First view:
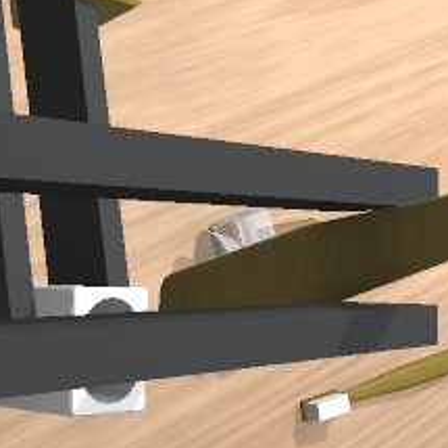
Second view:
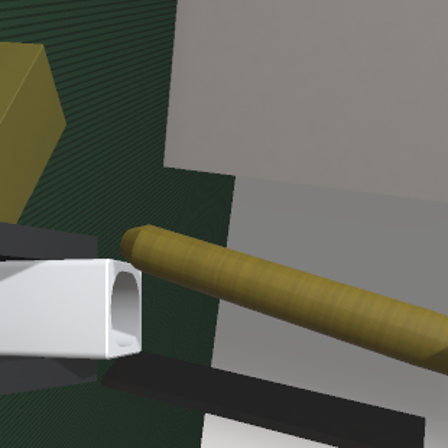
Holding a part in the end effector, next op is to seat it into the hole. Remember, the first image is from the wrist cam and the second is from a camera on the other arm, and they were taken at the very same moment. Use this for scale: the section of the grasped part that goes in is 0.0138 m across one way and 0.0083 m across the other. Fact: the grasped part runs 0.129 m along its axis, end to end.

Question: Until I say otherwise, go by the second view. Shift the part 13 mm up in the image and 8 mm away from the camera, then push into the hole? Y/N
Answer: No. That move goes the wrong way. Tilt the part's rear end 18 degrees up in the image and 10 degrees away from the camera, pivoting on its leading end. Twist it 7 degrees counterclockwise, as seen from its rear end. Shift the part 13 mm down in the image and 8 mm away from the camera. Then guide it straight in.
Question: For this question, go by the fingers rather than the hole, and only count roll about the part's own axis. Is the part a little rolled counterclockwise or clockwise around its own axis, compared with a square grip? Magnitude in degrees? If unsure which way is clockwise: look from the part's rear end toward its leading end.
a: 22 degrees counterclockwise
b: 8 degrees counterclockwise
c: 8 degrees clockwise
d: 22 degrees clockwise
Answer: c
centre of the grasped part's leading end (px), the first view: (170, 309)
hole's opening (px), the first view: (111, 350)
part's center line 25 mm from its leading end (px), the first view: (230, 291)
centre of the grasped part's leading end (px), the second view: (130, 243)
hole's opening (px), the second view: (126, 309)
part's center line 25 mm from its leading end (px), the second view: (257, 285)
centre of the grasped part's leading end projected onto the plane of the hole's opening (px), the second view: (114, 244)
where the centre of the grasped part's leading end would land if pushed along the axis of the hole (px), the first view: (159, 308)
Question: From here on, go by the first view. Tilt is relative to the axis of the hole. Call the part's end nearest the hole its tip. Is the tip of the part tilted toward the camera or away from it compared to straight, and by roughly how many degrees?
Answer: Away from the camera, 19°
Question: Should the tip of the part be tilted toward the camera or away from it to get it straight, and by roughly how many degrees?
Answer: Toward the camera, 19°
